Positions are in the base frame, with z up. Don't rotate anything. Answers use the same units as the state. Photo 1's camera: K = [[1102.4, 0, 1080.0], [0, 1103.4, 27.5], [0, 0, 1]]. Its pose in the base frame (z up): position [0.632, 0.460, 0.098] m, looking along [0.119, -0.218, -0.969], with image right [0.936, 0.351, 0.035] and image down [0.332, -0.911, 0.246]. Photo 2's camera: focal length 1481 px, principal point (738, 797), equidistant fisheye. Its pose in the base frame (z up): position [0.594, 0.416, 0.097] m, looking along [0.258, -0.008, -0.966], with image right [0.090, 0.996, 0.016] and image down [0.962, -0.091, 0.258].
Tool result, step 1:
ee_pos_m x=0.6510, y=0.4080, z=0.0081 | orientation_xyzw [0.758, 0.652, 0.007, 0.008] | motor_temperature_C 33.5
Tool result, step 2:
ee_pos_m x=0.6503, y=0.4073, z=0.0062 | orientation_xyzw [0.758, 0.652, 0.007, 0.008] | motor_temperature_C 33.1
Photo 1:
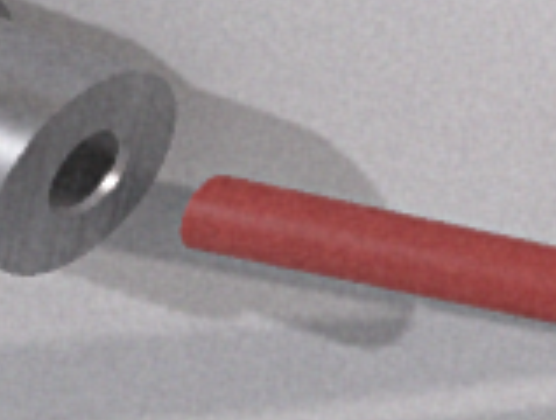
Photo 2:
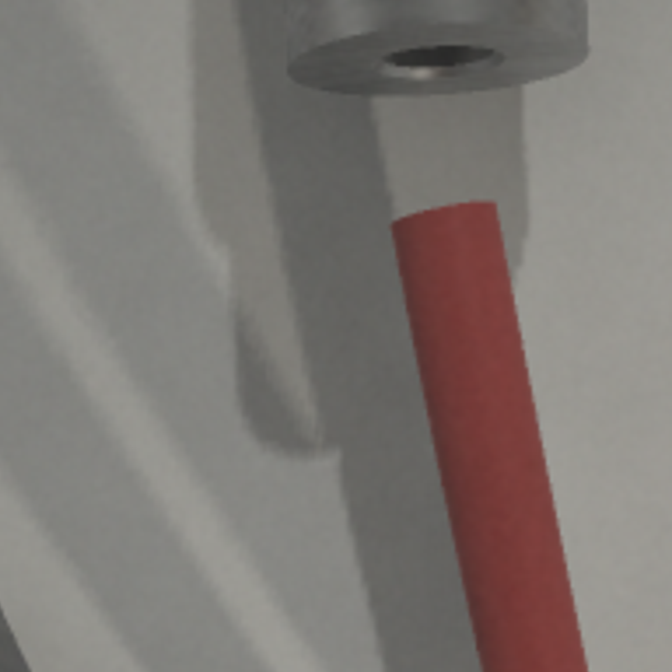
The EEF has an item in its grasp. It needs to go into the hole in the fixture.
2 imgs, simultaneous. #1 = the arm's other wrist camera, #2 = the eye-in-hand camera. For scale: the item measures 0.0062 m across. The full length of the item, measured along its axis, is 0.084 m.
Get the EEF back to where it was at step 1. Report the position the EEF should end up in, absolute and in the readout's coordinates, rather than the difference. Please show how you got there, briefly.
Now at x=0.6503, y=0.4073, z=0.0062
Move by x=0.0007, y=0.0007, z=0.0019
x: 0.6503 + 0.0007 = 0.6510
y: 0.4073 + 0.0007 = 0.4080
z: 0.0062 + 0.0019 = 0.0081
=> x=0.6510, y=0.4080, z=0.0081
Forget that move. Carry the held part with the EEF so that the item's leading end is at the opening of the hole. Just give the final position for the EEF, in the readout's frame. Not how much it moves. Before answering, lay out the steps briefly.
Now at x=0.6503, y=0.4073, z=0.0062
Move by x=-0.0091, y=0.0005, z=0.0002
x: 0.6503 - 0.0091 = 0.6412
y: 0.4073 + 0.0005 = 0.4078
z: 0.0062 + 0.0002 = 0.0064
=> x=0.6412, y=0.4078, z=0.0064
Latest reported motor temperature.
33.1 C
